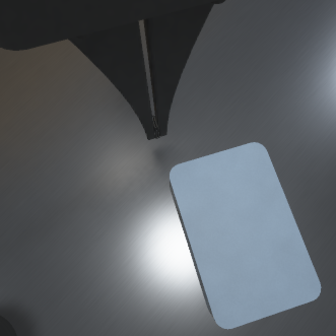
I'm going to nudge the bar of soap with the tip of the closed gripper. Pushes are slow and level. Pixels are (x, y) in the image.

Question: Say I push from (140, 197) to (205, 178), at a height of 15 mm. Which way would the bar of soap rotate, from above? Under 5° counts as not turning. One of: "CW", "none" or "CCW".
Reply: CW

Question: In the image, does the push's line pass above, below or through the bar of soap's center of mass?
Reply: Above it

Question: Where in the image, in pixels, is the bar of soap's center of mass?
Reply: (236, 230)

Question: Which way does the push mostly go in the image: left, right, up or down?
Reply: right
